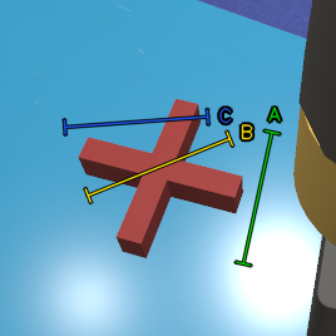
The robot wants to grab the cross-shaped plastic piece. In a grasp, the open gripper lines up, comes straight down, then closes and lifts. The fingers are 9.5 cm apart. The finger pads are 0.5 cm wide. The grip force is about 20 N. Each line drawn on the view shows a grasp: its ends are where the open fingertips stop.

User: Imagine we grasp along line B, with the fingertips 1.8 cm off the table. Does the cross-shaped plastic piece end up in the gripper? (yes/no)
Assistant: yes
